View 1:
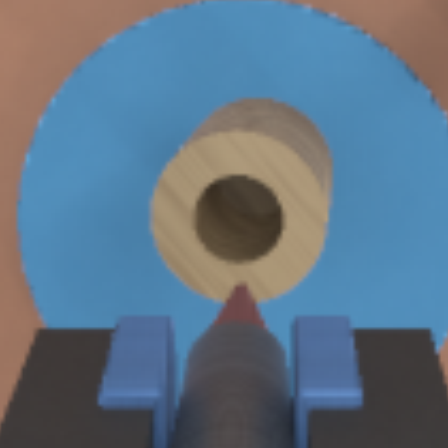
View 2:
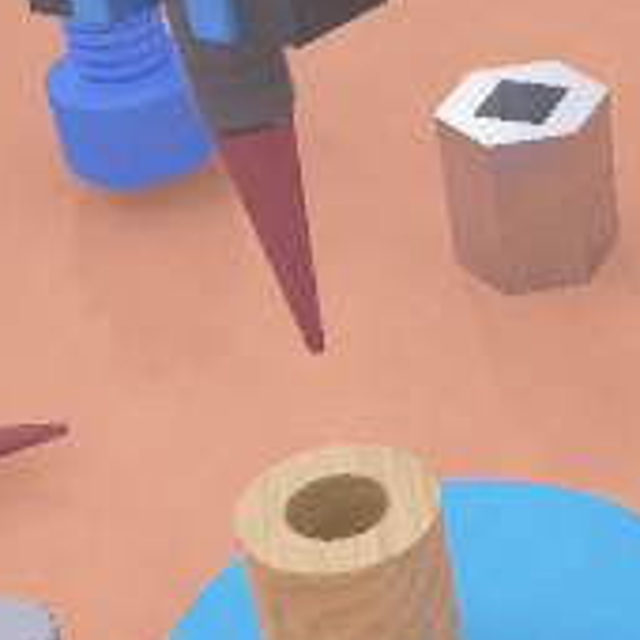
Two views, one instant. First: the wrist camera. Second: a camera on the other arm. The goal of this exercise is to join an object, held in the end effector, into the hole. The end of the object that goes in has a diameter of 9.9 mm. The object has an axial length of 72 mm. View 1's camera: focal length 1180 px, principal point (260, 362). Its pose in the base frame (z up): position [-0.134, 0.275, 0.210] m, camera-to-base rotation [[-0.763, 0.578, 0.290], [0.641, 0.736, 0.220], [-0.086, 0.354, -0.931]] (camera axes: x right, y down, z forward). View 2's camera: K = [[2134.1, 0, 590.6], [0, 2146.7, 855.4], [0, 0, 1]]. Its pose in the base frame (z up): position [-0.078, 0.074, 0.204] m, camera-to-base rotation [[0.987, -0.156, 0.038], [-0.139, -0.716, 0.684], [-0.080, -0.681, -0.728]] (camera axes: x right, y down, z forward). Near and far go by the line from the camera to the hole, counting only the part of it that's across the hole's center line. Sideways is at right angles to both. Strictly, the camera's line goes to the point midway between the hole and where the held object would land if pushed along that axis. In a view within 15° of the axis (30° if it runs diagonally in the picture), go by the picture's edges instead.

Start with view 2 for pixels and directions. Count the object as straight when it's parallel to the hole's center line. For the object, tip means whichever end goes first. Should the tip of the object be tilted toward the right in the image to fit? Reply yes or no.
no
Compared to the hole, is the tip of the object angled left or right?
Right.
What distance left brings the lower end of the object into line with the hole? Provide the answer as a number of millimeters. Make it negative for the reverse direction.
1.5
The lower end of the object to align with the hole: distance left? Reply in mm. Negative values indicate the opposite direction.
1.5
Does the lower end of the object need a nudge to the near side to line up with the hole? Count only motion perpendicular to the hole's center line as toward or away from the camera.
Yes
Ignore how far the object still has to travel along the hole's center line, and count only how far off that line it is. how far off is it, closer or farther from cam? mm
farther, 5.1 mm
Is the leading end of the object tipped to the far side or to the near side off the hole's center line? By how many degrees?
3° to the near side
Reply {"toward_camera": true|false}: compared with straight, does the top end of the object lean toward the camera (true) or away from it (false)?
{"toward_camera": false}
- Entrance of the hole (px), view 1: (238, 219)
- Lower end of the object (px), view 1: (241, 289)
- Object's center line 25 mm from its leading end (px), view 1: (238, 350)
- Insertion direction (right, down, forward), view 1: [0.09, -0.35, 0.93]
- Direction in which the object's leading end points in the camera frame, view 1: [0.00, -0.34, 0.94]
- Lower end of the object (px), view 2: (317, 350)
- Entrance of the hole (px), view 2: (336, 506)
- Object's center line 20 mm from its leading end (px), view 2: (274, 201)
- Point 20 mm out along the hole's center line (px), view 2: (309, 373)
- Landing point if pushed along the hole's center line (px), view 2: (343, 480)
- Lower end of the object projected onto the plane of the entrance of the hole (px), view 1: (254, 251)
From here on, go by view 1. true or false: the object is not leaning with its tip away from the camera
false
